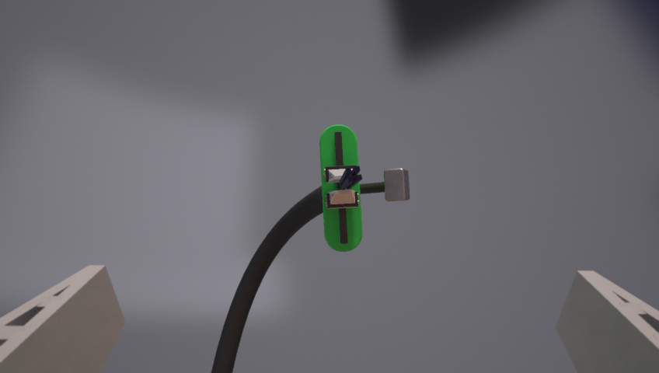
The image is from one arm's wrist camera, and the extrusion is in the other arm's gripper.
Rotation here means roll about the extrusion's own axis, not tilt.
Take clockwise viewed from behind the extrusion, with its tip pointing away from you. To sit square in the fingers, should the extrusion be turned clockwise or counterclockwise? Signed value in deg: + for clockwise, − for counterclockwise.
-9
